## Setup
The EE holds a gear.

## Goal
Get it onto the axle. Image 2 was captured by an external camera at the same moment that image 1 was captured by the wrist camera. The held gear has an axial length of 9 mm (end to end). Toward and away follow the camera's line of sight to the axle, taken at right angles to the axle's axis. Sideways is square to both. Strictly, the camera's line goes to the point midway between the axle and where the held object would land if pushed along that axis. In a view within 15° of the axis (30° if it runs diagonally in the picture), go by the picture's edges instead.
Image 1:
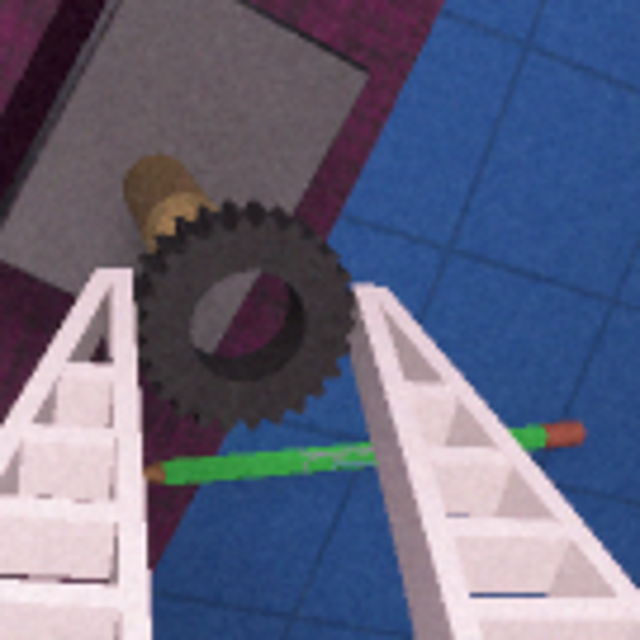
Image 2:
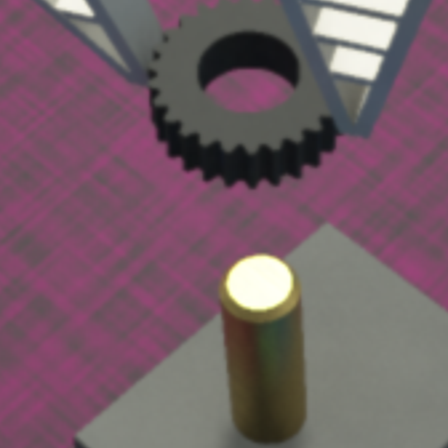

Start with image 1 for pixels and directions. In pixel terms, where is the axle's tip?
[186, 235]
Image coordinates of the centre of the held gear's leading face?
[233, 304]
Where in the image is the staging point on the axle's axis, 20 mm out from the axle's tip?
[205, 265]
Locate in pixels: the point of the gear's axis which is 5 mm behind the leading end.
[241, 316]
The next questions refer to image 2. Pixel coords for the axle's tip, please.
[259, 282]
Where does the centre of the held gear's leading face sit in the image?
[249, 108]
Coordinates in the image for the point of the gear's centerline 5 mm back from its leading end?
[249, 88]
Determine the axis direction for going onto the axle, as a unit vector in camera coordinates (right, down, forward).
[0.04, 0.68, 0.73]
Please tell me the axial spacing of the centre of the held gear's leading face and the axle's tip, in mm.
44.1 mm
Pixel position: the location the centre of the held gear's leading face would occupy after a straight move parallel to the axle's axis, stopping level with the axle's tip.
[261, 278]
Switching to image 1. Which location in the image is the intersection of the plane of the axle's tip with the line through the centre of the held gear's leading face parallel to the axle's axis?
[187, 230]
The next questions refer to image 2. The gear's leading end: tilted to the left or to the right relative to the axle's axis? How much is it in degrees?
Left, 1.8°
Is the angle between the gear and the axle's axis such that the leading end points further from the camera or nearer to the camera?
Further
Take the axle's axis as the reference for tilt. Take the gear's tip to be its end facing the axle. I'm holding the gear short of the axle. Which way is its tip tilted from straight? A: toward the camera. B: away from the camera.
B
